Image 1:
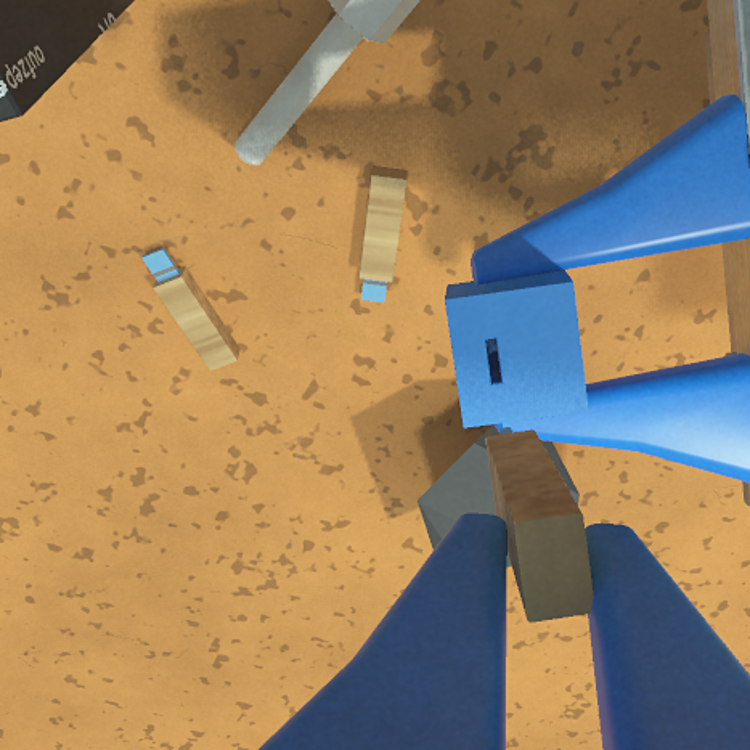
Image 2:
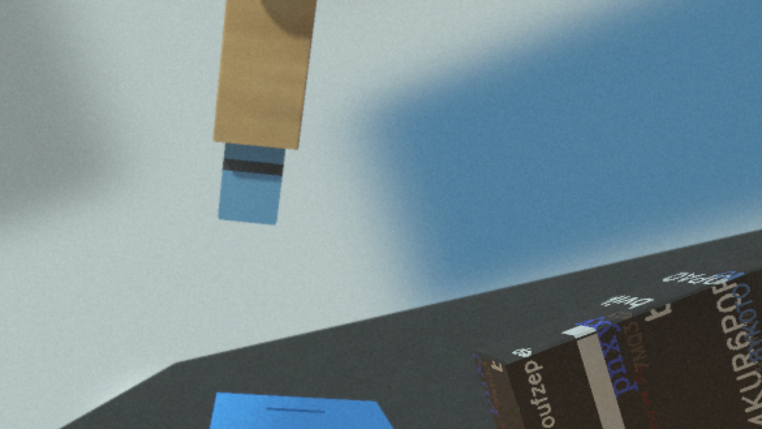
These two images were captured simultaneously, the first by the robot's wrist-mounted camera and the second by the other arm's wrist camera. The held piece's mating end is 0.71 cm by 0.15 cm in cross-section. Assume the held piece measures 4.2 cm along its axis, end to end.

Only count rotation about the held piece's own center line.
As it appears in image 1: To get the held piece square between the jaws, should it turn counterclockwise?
no
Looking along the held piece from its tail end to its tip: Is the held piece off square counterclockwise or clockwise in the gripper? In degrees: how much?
11.7° counterclockwise
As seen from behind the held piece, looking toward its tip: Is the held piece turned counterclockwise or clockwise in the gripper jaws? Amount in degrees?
11.7° counterclockwise
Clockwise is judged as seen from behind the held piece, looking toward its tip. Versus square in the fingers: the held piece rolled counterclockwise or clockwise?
counterclockwise
